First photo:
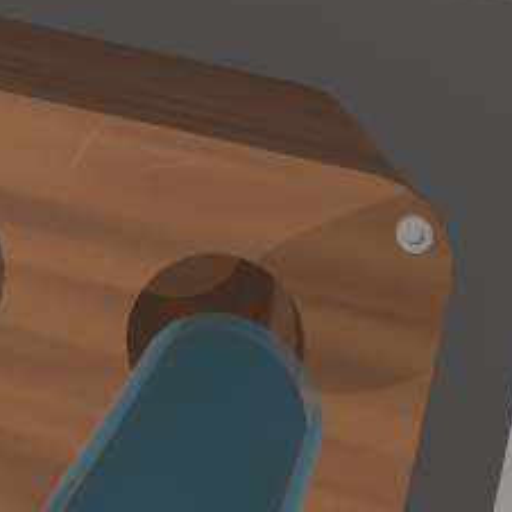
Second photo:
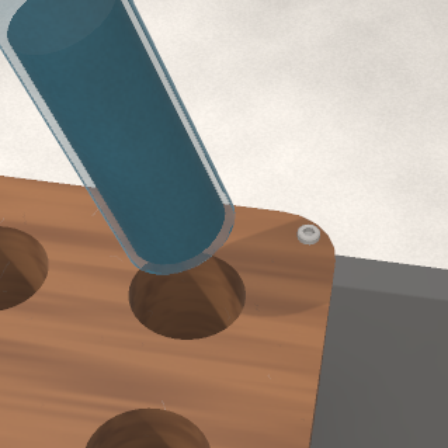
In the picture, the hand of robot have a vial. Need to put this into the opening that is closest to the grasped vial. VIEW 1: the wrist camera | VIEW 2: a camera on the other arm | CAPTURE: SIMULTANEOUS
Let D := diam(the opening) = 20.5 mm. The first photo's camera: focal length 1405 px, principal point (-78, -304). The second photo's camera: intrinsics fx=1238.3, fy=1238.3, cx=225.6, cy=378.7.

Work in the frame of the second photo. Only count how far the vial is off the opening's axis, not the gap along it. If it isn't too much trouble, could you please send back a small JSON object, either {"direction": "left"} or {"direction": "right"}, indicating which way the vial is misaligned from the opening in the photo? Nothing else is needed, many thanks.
{"direction": "left"}
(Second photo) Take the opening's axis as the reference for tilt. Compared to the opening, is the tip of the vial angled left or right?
Right.
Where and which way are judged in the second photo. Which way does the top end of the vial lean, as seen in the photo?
Left
